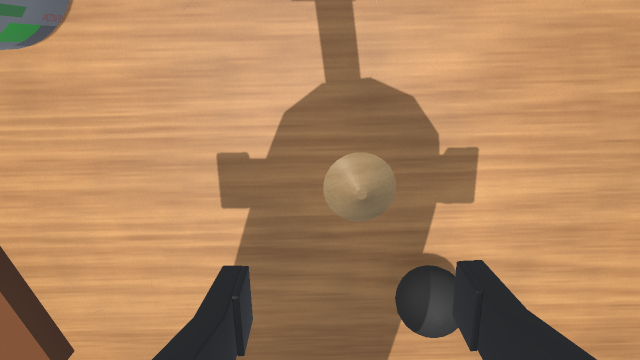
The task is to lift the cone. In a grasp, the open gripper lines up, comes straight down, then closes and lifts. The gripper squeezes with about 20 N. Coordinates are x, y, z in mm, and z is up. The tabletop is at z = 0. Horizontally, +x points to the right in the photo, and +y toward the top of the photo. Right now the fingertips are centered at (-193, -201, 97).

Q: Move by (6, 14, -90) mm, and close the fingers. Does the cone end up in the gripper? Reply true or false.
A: false
